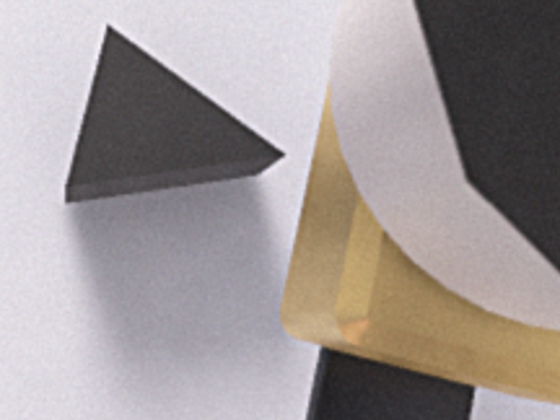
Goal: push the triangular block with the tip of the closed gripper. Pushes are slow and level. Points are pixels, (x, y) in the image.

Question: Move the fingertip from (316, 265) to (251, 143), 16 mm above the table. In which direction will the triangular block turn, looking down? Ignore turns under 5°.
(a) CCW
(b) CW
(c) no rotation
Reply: a
